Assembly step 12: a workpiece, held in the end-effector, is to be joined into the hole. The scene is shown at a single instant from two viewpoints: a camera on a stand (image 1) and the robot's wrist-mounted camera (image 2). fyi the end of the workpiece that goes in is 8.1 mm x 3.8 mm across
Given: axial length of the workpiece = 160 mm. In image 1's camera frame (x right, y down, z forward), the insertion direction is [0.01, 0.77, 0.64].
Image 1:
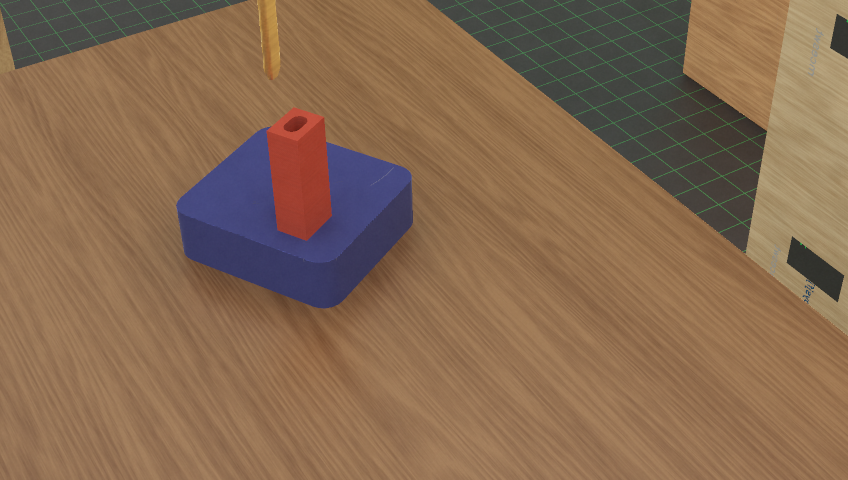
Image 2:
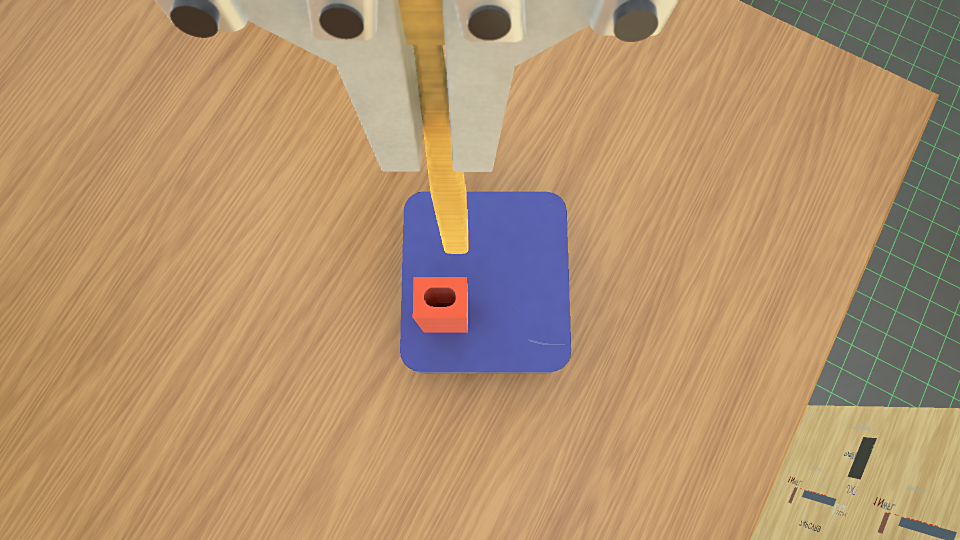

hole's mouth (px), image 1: (295, 123)
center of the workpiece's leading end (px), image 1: (273, 76)
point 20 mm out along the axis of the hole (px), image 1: (291, 79)
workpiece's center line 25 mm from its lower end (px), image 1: (268, 19)
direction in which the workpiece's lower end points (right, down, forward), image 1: [0.00, 0.76, 0.65]
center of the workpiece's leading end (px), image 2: (456, 250)
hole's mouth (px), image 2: (439, 296)
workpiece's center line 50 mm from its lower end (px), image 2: (450, 204)
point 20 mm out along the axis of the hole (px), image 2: (436, 286)
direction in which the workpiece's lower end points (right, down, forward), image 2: [-0.01, 0.19, 0.98]
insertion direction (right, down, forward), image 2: [-0.01, 0.21, 0.98]
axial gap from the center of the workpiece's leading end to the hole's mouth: 14 mm
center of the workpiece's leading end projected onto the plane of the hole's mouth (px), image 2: (457, 259)
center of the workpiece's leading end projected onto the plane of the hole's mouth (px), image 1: (276, 107)

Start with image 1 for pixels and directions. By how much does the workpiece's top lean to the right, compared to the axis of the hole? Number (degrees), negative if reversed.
1

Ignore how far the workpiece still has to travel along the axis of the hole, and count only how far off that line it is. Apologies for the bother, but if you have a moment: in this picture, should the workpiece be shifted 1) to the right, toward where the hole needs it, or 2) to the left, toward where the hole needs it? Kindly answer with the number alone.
1

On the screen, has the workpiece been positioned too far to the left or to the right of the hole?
It has been positioned too far to the left.

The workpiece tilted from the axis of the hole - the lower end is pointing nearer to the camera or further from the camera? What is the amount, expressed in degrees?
further, 1 degree

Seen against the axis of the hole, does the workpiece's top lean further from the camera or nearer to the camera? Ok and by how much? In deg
nearer, 1 degree

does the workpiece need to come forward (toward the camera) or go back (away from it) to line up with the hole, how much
forward, 13 mm

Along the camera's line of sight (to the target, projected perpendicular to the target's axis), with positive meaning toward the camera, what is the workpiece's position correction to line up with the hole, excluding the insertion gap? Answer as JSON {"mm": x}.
{"mm": 13}

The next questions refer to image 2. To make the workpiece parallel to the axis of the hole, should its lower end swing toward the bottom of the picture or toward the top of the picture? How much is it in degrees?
down, 1 degree

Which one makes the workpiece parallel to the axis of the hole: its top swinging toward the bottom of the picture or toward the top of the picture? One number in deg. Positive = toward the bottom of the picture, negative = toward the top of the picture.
-1
